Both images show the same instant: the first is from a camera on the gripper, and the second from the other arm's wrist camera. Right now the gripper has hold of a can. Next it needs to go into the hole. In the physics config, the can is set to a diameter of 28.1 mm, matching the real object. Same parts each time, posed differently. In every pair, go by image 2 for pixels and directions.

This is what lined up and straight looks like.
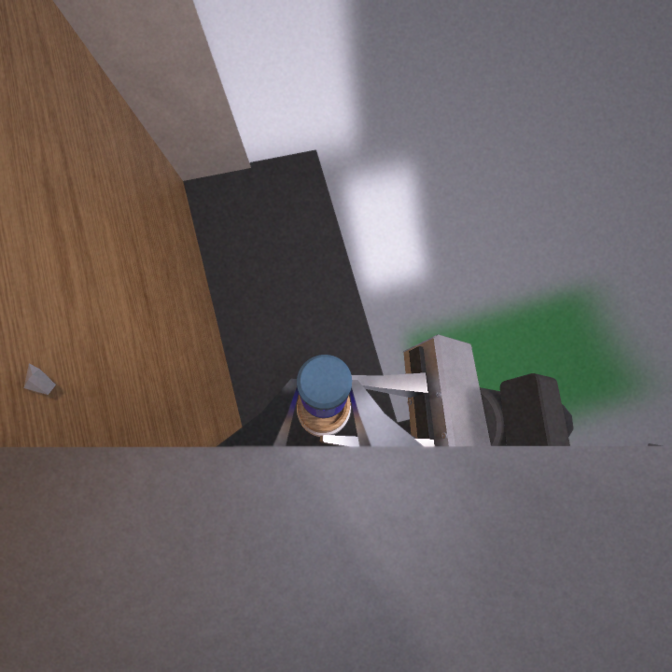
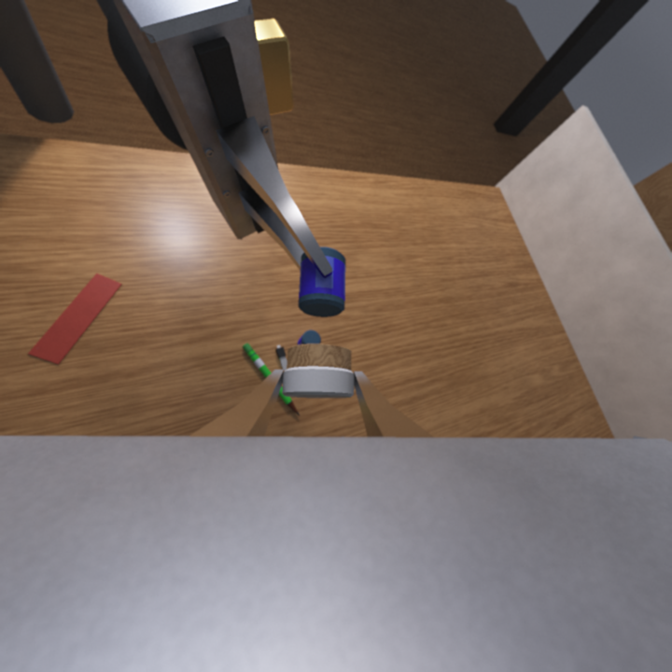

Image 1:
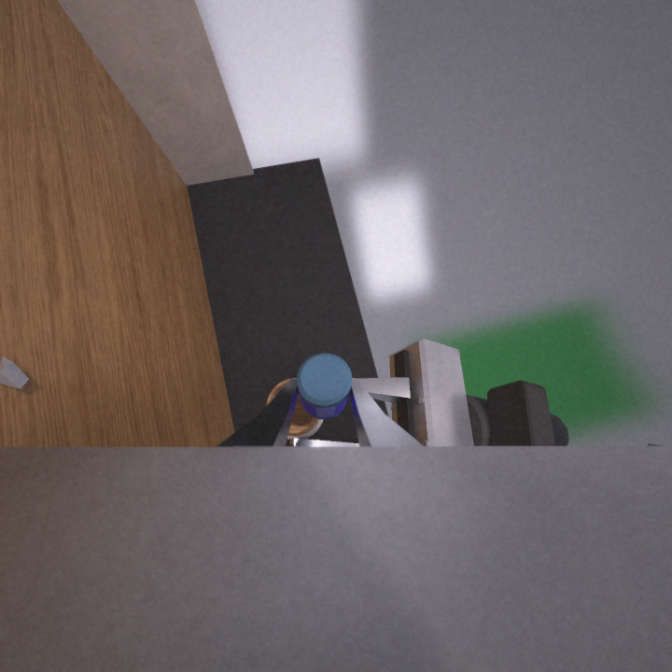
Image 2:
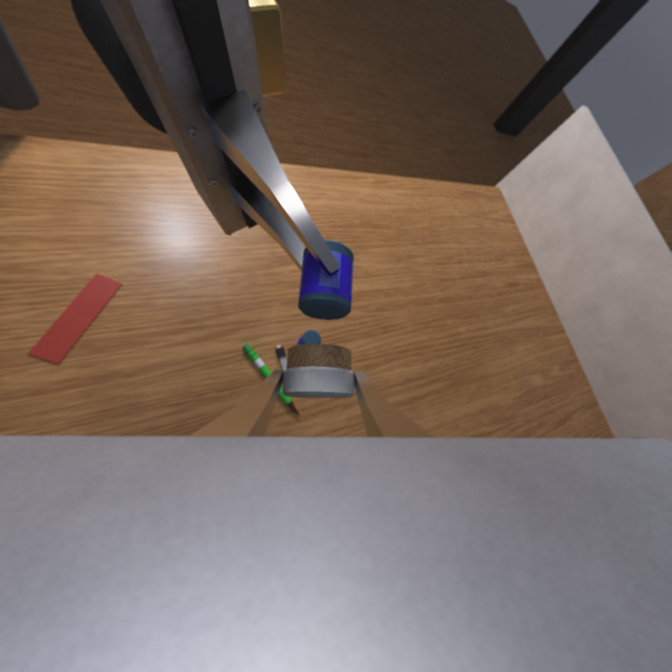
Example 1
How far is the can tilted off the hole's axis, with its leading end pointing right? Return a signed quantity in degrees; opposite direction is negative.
-2
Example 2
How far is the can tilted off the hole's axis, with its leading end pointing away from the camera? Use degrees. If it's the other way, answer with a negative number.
0
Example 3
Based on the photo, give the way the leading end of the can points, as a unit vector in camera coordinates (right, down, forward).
[-0.05, 0.97, -0.26]

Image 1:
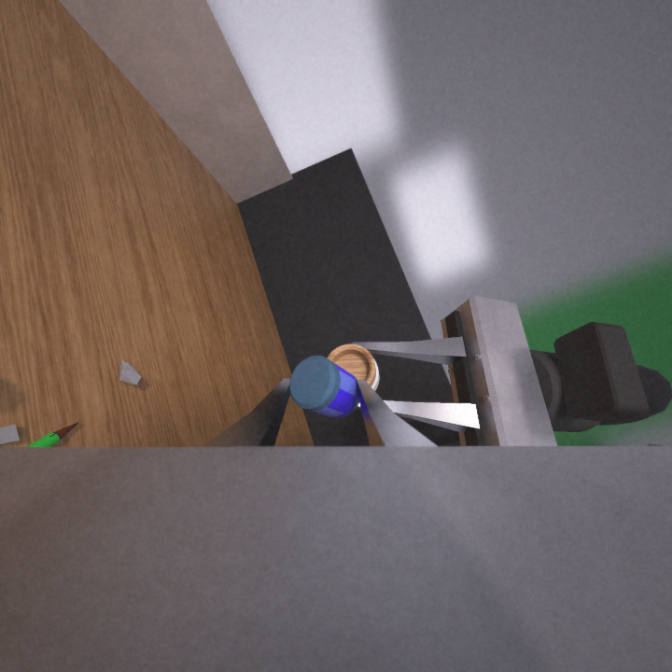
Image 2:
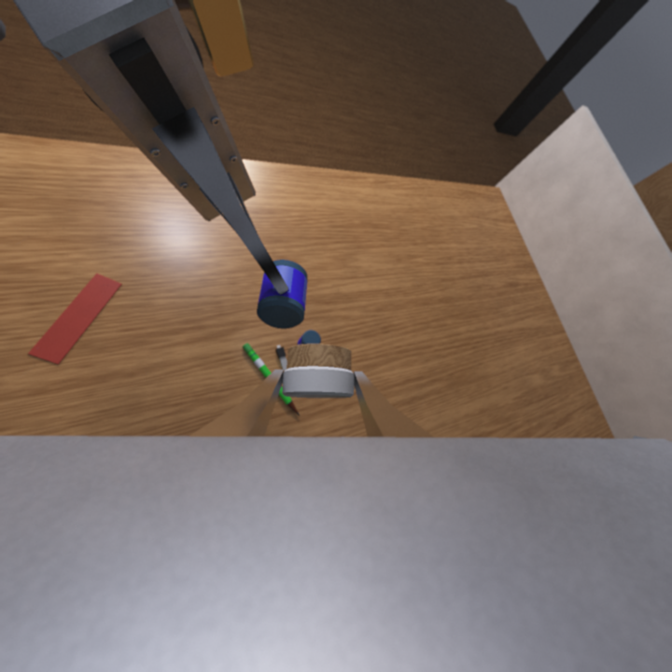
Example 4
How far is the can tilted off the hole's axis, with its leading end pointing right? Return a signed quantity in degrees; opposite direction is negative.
-2
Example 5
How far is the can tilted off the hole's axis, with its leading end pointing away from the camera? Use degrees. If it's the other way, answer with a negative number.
-17
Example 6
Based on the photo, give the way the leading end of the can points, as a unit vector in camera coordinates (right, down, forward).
[0.01, 0.85, -0.52]

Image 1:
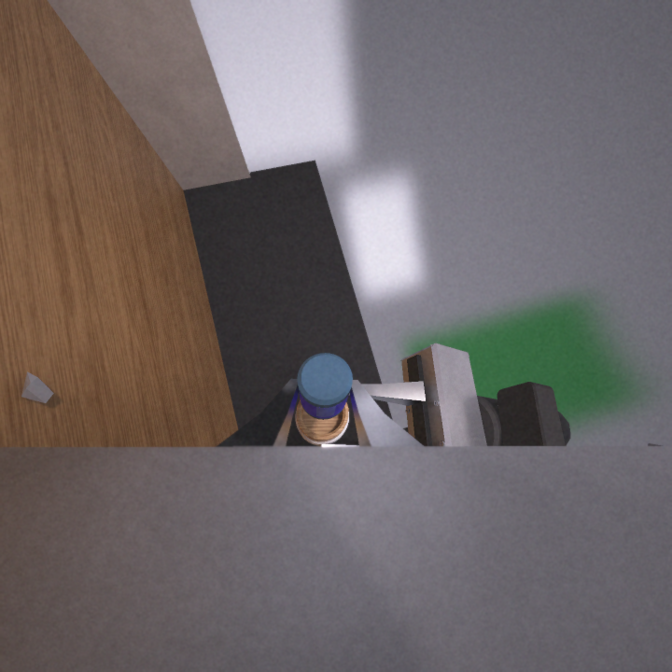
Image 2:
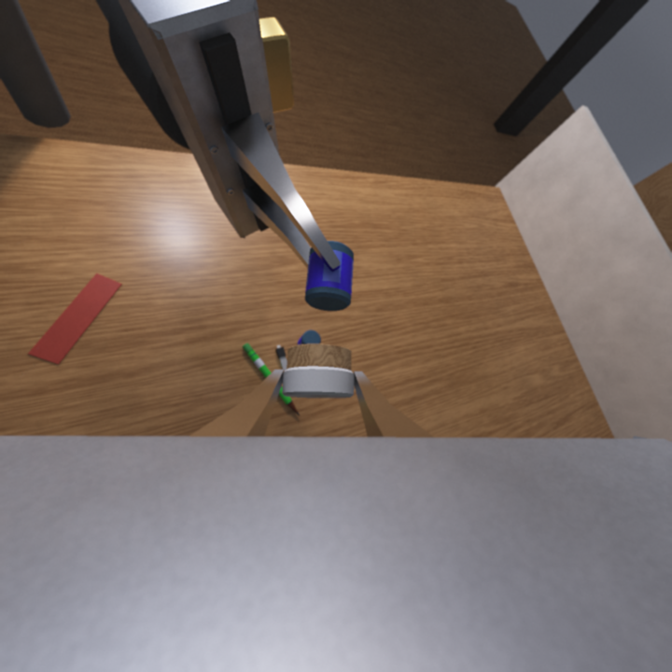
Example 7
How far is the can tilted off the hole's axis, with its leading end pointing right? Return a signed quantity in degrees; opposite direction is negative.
-3
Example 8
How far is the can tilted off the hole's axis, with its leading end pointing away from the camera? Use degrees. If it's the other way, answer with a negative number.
+1
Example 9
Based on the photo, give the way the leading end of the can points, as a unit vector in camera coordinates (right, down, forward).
[-0.06, 0.97, -0.24]
